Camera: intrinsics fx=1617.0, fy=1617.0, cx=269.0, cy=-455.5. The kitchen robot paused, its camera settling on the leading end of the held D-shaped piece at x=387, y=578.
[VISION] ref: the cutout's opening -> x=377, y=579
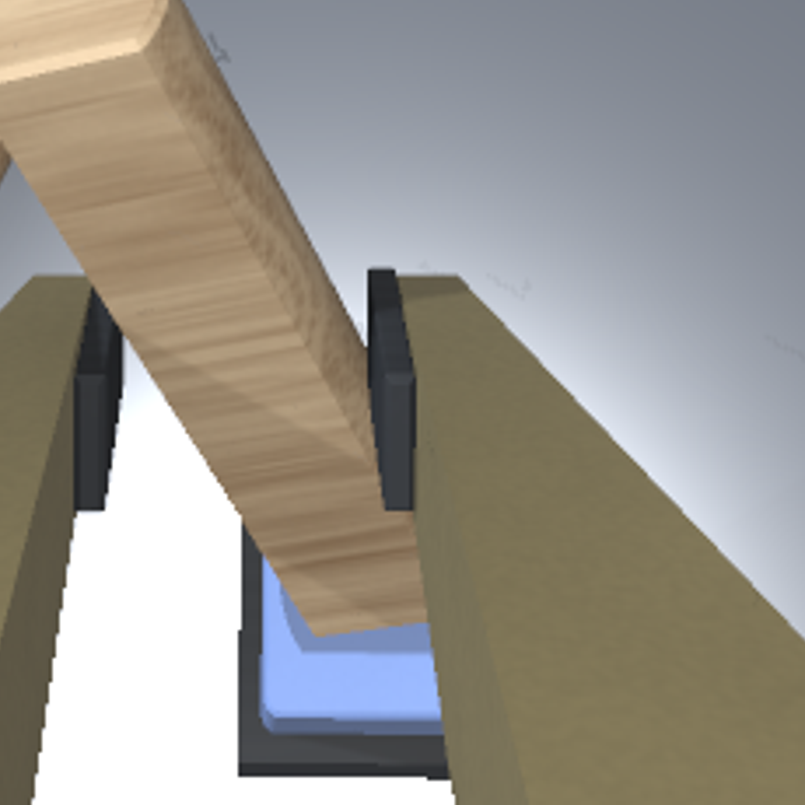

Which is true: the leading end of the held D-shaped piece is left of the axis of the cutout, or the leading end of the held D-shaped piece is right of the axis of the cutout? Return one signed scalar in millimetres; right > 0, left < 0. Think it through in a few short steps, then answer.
Tip at x=387, y=578, cutout at x=377, y=579
Gap along the axis ≈ 4.7 mm
Pushed straight in, it lands at x=383, y=585
Its miss has a component of 6.0 px right
Scale that way ≈ 11.4 px/mm
Offset = 6.0 / 11.4 = 0.5 mm
So: 0.5
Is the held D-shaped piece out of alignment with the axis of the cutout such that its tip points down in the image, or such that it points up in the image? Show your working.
Tip at x=387, y=578
50 mm back along its center line: x=166, y=194
If it were straight, that would be at x=444, y=470
The difference has a component of 300.9 px up in the image
At about 16.22 px/mm, that's 300.9 / 16.22 = 18.6 mm
Its back end leans asin(18.6 / 50) = 22° that way, so its tip points down in the image
So: Down
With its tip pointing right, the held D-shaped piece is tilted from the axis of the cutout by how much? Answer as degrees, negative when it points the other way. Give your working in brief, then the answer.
Tip at x=387, y=578
50 mm back along its center line: x=166, y=194
If it were straight, that would be at x=444, y=470
The difference has a component of 271.4 px left
At about 15.02 px/mm, that's 271.4 / 15.02 = 18.1 mm
Its back end leans asin(18.1 / 50) = 21° that way, so its tip points right
So: 21
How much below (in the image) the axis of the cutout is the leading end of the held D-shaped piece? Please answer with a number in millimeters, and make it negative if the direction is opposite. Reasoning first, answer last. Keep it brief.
Tip at x=387, y=578, cutout at x=377, y=579
Gap along the axis ≈ 4.7 mm
Pushed straight in, it lands at x=383, y=585
Its miss has a component of 6.0 px down in the image
Scale that way ≈ 13.48 px/mm
Offset = 6.0 / 13.48 = 0.4 mm
So: 0.4
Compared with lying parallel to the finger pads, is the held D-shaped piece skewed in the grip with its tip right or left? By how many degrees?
Right, 21 degrees
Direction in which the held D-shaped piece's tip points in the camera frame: [0.35, 0.83, 0.44]
